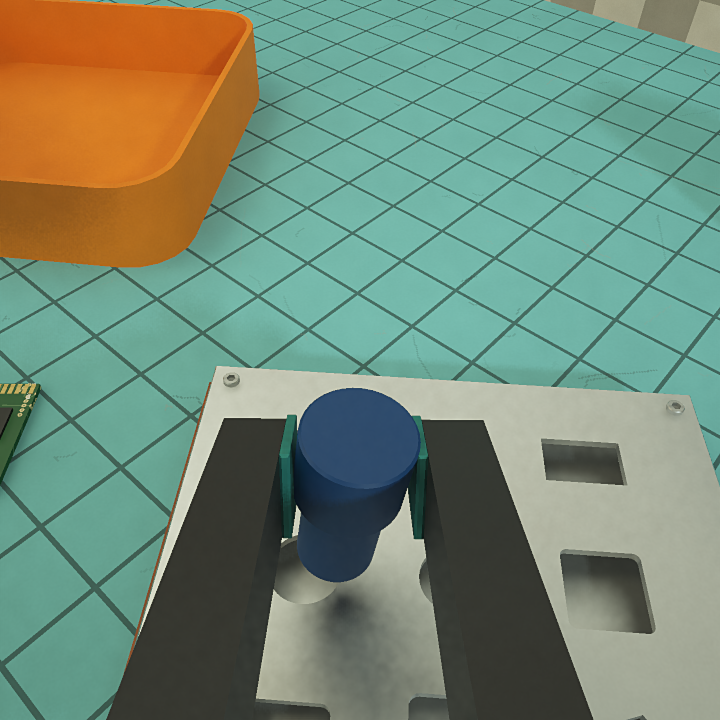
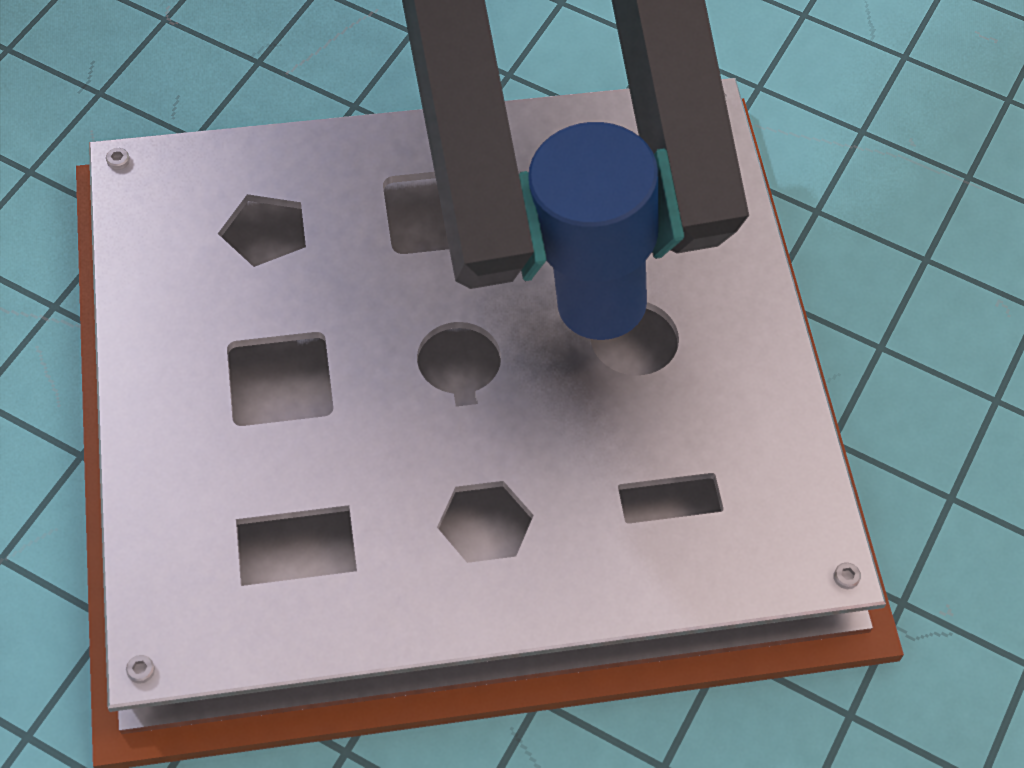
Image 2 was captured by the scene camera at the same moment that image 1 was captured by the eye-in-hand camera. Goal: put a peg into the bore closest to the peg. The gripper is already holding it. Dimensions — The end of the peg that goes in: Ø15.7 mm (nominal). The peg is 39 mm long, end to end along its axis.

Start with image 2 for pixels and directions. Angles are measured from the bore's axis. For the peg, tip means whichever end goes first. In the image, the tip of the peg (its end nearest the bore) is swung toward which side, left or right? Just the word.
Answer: right
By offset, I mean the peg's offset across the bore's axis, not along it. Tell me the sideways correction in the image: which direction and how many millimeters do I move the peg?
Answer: Right, 6.6 mm
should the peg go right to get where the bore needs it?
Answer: yes
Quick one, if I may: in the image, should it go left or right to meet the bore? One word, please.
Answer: right
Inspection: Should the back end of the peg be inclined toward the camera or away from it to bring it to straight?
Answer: The back end should be inclined 2° away from the camera.
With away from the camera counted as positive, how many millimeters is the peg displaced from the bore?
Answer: -1.5 mm
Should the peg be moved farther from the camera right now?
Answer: Yes
